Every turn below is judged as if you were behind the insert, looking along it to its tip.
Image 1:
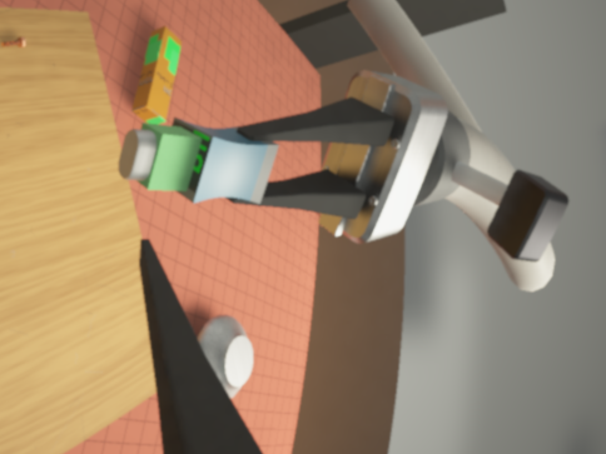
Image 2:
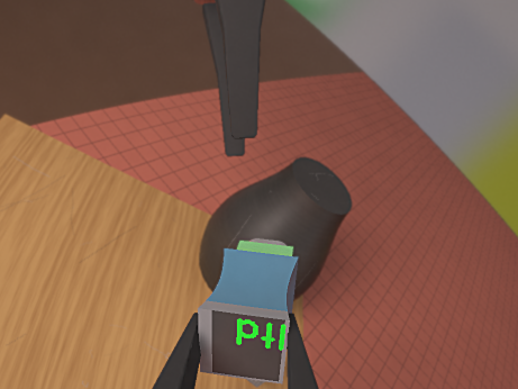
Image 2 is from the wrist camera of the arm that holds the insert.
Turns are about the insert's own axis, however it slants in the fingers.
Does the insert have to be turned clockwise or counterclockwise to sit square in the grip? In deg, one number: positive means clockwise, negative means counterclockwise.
-5.1
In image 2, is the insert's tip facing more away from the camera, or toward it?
Away
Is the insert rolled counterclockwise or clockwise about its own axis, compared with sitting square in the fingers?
Clockwise
